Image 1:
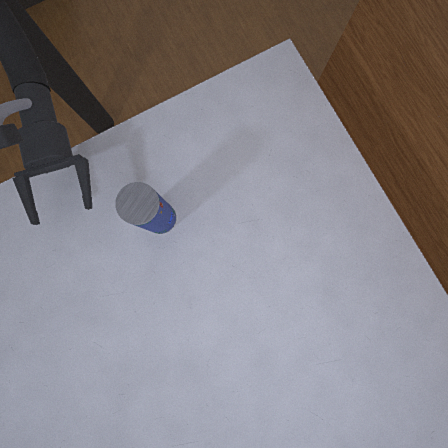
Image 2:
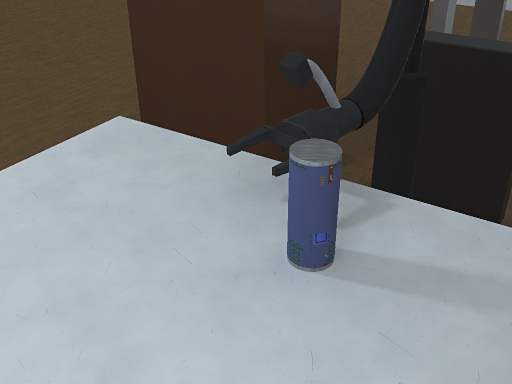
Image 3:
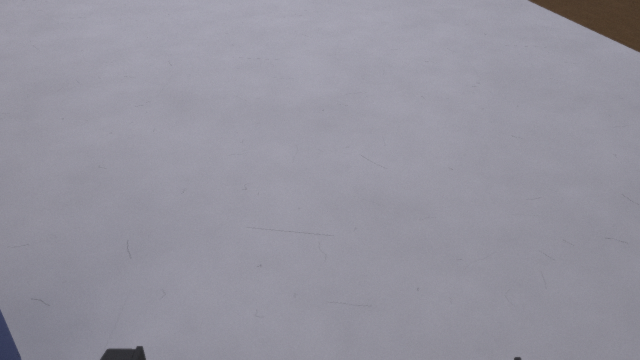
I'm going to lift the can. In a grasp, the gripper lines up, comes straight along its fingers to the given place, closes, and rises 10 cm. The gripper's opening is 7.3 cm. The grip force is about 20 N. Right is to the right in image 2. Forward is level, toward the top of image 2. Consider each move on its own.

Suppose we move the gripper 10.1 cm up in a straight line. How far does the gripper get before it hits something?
All the way

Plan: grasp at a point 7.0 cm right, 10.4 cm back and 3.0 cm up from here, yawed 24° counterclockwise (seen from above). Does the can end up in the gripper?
Yes.

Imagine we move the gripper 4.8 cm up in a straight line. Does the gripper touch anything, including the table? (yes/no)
no

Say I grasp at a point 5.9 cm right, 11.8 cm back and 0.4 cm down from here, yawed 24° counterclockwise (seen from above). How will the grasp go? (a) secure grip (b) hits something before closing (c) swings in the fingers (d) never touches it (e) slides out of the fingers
a

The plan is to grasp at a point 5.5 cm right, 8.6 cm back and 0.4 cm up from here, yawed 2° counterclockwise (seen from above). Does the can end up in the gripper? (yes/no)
no

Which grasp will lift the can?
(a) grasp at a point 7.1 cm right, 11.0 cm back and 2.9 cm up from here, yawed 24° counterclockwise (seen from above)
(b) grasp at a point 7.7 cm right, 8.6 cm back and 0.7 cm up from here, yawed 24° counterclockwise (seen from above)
(a)

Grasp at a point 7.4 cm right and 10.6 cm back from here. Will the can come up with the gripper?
Yes.

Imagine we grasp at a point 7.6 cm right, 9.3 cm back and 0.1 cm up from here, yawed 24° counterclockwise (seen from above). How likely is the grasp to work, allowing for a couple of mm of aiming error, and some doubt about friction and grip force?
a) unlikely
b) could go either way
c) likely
a

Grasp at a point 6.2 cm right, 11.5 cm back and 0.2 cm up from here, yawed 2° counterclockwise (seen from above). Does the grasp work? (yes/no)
yes

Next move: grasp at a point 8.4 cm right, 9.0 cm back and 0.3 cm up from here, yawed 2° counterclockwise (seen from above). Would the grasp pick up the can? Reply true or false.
false
